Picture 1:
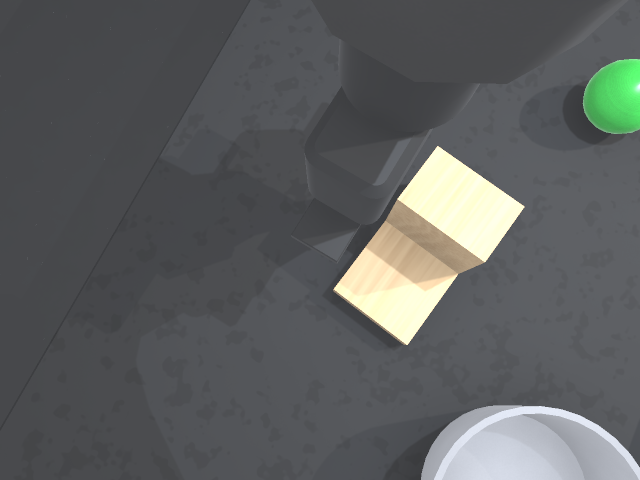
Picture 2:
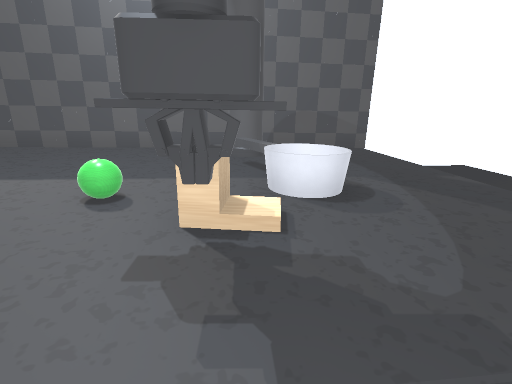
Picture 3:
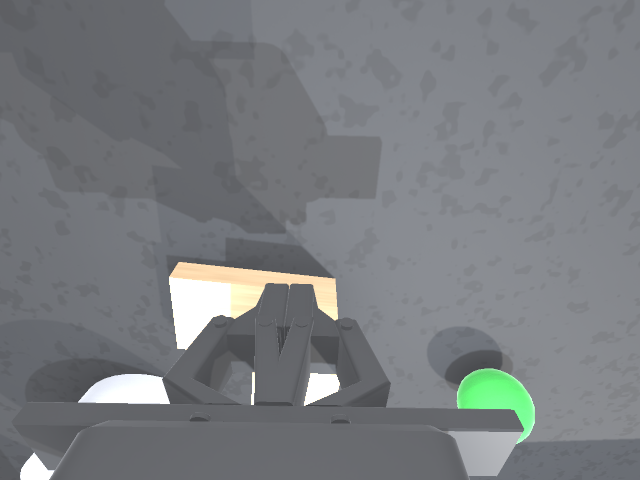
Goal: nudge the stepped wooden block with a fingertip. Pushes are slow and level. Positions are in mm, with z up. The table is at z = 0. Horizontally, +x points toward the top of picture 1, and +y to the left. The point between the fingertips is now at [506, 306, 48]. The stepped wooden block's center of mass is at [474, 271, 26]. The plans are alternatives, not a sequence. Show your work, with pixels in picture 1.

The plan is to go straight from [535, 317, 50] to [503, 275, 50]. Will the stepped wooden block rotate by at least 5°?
Center of mass: [432, 233]
Path: [355, 118] to [433, 174]
Looking along the push, its line passes 21 mm left of the center of mass.
Pushing on the left turns it clockwise.
Answer: Yes.

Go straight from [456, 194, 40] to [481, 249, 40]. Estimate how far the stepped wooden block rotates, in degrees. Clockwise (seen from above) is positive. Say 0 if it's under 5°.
Center of mass: [432, 233]
Path: [581, 261] to [476, 217]
Looking along the push, its line passes 15 mm right of the center of mass.
Pushing on the right turns it counterclockwise.
Answer: -6

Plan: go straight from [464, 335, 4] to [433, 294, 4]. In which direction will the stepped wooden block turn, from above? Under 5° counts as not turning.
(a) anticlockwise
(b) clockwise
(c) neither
Center of mass: [432, 233]
Path: [323, 257] to [390, 307]
Looking along the push, its line passes 47 mm right of the center of mass.
Pushing on the right turns it counterclockwise.
Answer: a

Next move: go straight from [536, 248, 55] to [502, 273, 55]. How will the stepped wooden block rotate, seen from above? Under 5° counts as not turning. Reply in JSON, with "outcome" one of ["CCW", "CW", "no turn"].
Center of mass: [432, 233]
Path: [483, 112] to [438, 172]
Looking along the push, its line passes 18 mm right of the center of mass.
Pushing on the right turns it counterclockwise.
Answer: {"outcome": "CCW"}

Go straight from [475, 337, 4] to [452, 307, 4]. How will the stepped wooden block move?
Center of mass: [432, 233]
Path: [319, 239] to [368, 276]
Looking along the push, its line passes 39 mm right of the center of mass.
Pushing on the right turns it counterclockwise.
Answer: It slides, and turns counterclockwise by about 10° (seen from above).
